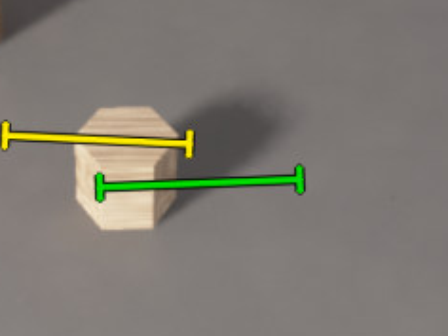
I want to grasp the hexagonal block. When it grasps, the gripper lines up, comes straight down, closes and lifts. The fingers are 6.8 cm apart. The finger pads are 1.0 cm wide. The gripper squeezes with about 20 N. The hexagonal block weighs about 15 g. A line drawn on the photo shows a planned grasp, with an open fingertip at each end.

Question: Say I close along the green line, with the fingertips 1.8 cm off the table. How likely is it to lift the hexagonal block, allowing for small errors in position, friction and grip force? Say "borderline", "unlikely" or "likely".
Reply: unlikely
